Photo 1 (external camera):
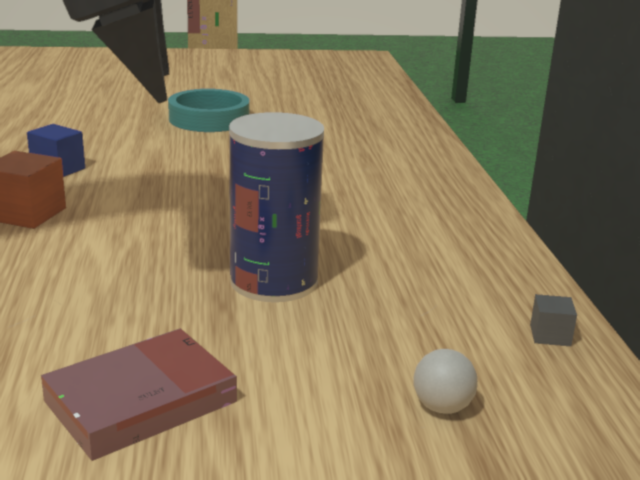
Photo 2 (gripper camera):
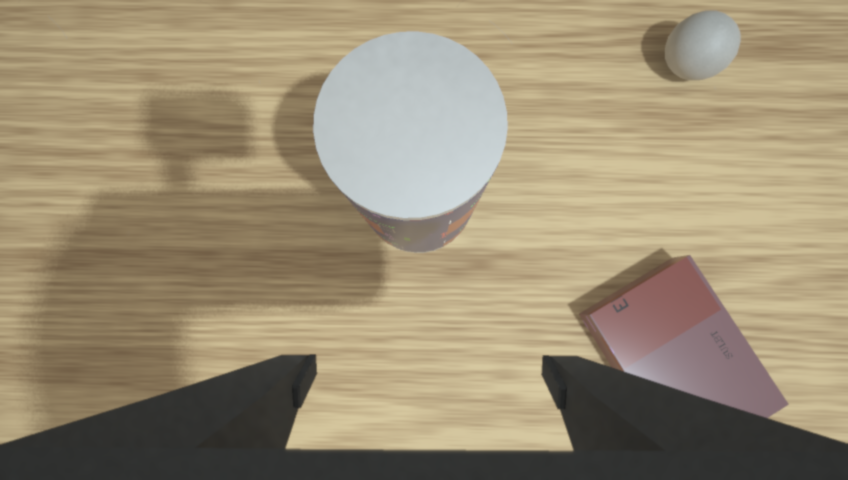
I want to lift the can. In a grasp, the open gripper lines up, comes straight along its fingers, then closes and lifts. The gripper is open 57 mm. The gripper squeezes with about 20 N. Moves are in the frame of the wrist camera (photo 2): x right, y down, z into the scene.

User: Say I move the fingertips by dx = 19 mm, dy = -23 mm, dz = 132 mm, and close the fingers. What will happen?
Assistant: The fingers miss it, and close on air.

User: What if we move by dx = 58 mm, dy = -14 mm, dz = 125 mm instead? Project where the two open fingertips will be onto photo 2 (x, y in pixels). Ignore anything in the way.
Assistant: [481, 272] and [589, 273]

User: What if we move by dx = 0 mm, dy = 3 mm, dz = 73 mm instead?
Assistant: [358, 322] and [495, 322]

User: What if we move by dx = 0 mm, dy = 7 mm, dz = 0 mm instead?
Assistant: [317, 390] and [541, 391]
